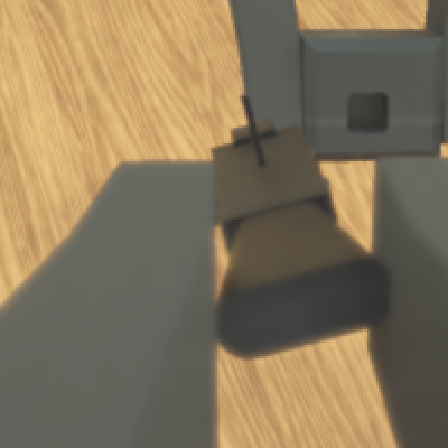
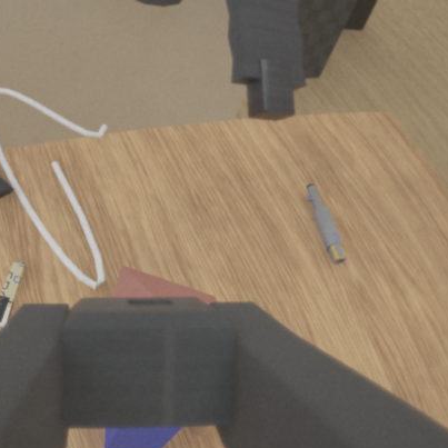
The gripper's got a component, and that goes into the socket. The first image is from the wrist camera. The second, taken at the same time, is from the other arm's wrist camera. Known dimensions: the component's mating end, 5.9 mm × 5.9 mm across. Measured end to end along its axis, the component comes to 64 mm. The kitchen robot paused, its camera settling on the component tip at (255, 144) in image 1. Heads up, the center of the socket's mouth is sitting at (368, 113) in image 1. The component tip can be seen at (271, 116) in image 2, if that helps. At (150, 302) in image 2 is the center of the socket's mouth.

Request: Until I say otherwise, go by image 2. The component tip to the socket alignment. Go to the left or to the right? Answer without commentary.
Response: Left

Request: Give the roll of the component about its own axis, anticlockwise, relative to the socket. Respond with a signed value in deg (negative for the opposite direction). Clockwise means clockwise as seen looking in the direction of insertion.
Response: 14.5

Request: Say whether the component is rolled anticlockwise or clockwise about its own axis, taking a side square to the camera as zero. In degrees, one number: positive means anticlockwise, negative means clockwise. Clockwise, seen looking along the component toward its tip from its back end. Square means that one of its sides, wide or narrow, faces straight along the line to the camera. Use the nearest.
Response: 33.3

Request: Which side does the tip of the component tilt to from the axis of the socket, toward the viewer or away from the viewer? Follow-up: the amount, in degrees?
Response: Away, 0.7 degrees

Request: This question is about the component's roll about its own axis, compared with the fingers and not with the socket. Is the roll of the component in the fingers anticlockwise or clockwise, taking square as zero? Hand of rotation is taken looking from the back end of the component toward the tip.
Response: Anticlockwise

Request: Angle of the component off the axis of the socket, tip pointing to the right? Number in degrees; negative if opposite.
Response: 0.8

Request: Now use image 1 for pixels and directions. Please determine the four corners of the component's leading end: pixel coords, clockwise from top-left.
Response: (228, 129), (271, 117), (282, 159), (240, 170)

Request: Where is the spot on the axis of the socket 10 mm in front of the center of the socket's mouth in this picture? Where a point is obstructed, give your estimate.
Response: (377, 124)

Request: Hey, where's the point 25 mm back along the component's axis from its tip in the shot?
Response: (268, 187)

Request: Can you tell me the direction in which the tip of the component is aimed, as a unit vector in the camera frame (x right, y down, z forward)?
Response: [-0.03, -0.21, 0.98]

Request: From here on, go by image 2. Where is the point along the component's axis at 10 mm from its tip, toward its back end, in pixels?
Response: (267, 57)

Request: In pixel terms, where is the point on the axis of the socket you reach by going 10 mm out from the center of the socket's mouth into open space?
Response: (150, 237)

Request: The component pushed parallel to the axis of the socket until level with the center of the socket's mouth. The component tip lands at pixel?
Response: (272, 301)

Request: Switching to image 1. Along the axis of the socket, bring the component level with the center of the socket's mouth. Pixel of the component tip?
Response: (248, 107)

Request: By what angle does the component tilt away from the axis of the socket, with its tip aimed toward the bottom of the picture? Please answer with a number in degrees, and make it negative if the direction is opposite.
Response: 0.5
